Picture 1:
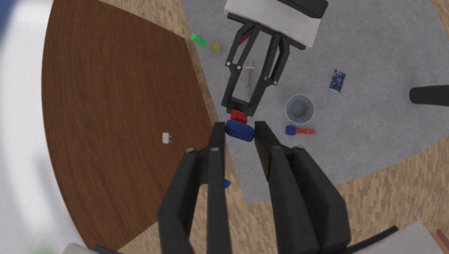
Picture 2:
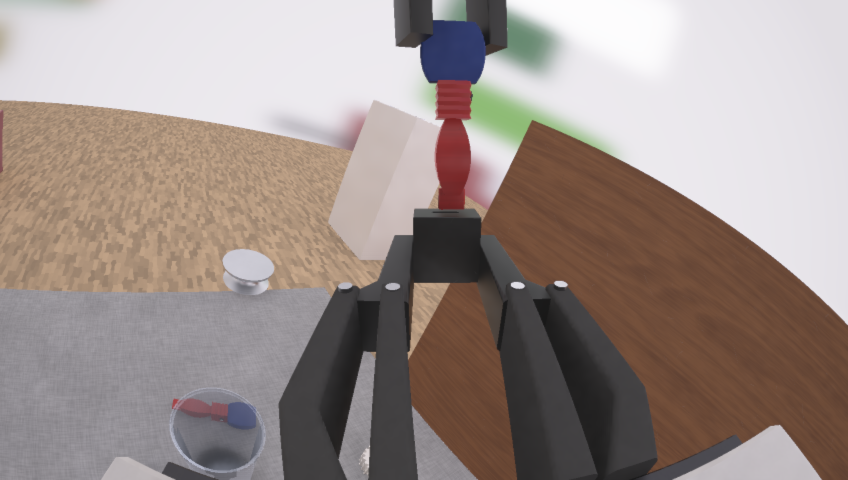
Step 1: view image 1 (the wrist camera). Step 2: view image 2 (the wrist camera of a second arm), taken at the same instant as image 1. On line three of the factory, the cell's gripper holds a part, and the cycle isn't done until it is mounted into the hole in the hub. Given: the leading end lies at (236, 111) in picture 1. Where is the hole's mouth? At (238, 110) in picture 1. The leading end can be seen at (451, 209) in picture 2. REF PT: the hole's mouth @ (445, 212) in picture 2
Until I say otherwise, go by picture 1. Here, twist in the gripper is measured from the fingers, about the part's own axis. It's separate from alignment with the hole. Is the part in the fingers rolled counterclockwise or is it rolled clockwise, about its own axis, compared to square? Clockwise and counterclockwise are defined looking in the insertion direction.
clockwise
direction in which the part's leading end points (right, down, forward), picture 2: [0.00, 0.95, 0.31]
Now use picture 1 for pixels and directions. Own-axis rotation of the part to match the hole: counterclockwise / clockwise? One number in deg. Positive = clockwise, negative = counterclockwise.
2
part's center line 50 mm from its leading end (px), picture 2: (452, 98)
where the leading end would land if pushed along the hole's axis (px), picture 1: (236, 110)
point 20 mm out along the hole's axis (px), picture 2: (446, 167)
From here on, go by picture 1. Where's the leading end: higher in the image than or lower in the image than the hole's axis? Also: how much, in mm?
lower, 0.5 mm
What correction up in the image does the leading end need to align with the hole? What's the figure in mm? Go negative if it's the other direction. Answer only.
0.5
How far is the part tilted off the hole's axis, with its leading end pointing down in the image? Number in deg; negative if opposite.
0
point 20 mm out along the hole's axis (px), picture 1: (239, 114)
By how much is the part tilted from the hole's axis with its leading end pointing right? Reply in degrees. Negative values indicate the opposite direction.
0
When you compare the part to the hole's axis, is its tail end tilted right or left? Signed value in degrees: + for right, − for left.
0
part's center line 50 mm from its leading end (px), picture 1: (238, 122)
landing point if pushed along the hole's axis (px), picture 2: (451, 211)
